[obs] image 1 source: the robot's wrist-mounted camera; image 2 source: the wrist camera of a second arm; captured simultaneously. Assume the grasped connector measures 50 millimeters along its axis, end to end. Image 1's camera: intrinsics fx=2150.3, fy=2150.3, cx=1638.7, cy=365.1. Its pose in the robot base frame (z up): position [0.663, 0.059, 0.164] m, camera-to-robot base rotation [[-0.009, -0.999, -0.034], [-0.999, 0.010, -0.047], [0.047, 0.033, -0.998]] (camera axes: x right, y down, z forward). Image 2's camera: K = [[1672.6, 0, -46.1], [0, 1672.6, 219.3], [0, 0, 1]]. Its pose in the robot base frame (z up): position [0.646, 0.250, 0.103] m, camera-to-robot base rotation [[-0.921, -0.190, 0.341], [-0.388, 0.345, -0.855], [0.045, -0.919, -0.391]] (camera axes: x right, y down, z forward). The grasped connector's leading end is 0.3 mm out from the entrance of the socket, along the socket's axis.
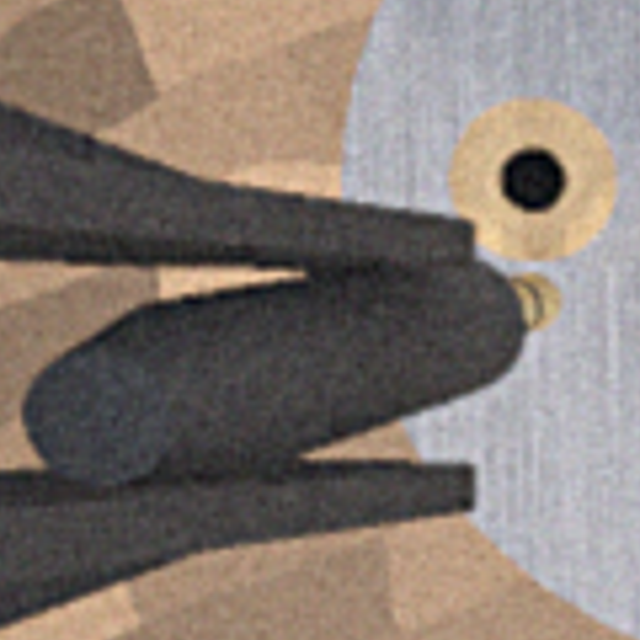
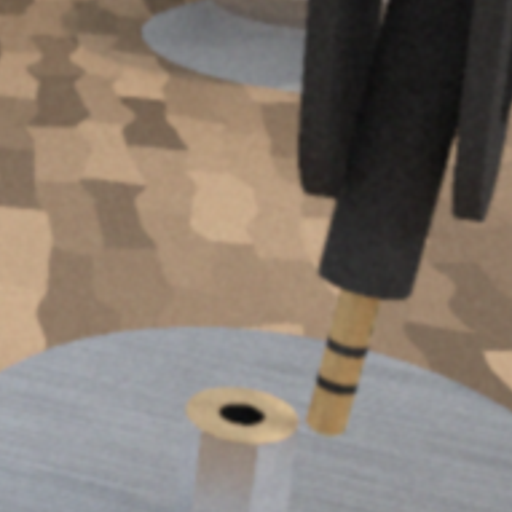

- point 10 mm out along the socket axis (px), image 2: (254, 313)
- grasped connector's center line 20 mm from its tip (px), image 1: (404, 335)
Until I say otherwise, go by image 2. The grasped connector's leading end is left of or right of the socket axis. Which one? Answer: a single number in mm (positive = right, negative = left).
7.2
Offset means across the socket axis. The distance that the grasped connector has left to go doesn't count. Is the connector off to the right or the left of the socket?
It's off to the right.
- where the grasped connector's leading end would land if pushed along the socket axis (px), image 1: (536, 300)
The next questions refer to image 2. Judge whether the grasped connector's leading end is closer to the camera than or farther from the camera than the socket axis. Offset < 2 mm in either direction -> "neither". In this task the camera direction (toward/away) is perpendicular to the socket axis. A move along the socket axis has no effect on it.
neither
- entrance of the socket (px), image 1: (533, 180)
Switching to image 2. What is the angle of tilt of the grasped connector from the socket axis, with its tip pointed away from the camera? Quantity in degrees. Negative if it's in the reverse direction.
-6
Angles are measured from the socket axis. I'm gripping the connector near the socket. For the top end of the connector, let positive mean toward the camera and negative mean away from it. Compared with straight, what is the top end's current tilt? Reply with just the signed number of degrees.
-6
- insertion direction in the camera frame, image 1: [-0.05, -0.03, 1.00]
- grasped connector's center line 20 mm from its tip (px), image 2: (382, 215)
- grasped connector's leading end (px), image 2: (324, 430)
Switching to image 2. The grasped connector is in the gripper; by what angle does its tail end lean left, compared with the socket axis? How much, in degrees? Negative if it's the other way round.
-6
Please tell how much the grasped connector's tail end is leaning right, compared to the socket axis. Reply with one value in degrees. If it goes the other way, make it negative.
6
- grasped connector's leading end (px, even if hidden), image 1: (534, 300)
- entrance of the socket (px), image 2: (241, 414)
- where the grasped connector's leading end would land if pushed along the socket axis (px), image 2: (323, 433)
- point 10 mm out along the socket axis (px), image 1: (449, 170)
